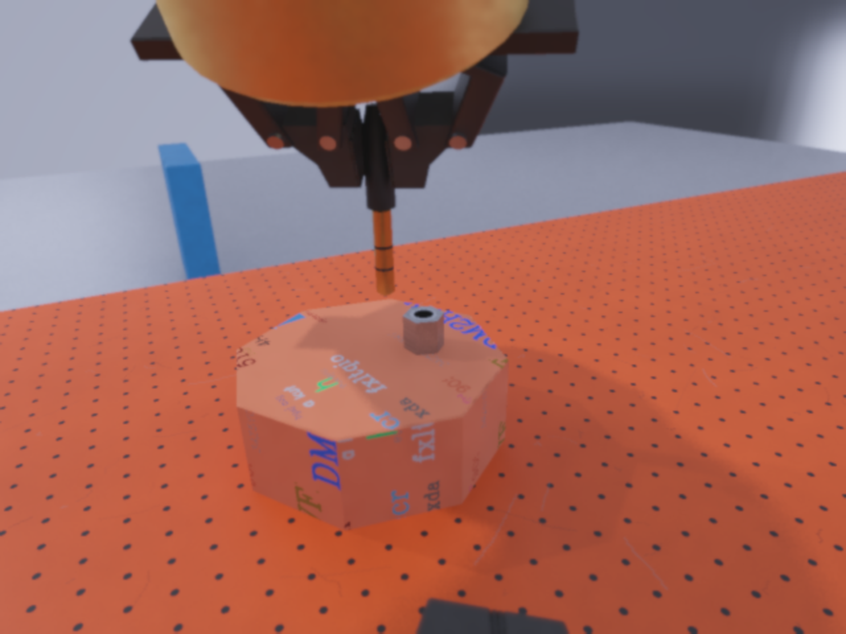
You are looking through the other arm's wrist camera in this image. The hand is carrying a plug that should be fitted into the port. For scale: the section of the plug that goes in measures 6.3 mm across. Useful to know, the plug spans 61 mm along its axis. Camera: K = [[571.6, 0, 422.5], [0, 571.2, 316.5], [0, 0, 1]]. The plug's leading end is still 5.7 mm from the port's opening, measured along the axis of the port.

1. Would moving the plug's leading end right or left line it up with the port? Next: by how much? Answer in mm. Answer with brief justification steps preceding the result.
Lower end at (386,293), port at (423,314)
Gap along the axis ≈ 5.7 mm
Pushed straight in, it lands at (386,308)
Its miss has a component of 36.5 px left
Scale that way ≈ 2.92 px/mm
Offset = 36.5 / 2.92 = 12.5 mm
=> right, 12.5 mm

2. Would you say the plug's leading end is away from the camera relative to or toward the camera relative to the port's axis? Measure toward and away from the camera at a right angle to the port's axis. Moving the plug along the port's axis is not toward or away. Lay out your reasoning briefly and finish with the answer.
Lower end at (386,293), port at (423,314)
Gap along the axis ≈ 5.7 mm
Pushed straight in, it lands at (386,308)
Its miss has a component of 7.1 px away from the camera
Scale that way ≈ 1.22 px/mm
Offset = 7.1 / 1.22 = 5.8 mm
=> away
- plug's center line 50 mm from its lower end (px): (377,142)
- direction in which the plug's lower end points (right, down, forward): [0.02, 0.90, 0.43]
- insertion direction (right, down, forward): [0.02, 0.90, 0.43]
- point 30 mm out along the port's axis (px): (421,228)
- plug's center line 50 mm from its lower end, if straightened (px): (378,142)
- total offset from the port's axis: 13.8 mm
